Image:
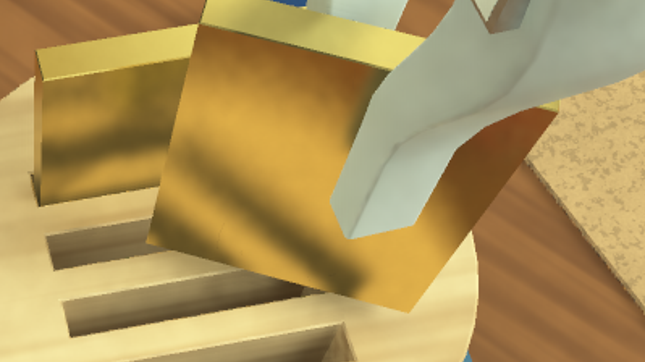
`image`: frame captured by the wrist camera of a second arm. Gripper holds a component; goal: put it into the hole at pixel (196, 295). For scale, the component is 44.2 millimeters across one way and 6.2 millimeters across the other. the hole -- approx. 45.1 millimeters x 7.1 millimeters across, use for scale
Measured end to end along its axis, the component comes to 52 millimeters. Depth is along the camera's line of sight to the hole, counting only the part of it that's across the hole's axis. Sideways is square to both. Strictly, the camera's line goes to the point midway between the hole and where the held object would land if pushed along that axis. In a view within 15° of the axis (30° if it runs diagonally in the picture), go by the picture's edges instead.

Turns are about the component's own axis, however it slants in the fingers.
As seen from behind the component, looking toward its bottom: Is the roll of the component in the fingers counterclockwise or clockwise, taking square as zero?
clockwise
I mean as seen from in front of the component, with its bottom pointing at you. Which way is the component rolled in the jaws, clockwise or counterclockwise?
counterclockwise
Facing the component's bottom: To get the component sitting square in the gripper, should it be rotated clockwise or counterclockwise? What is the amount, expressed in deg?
30.9° clockwise
